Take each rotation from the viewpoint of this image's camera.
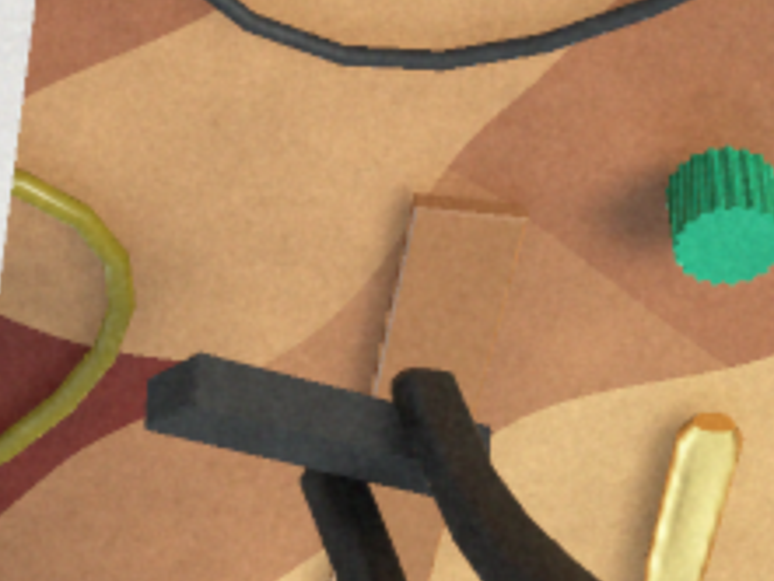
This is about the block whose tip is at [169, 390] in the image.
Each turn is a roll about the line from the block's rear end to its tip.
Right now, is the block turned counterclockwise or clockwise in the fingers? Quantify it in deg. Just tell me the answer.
clockwise, 23°

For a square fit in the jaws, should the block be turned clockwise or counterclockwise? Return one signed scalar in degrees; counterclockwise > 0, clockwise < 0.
23
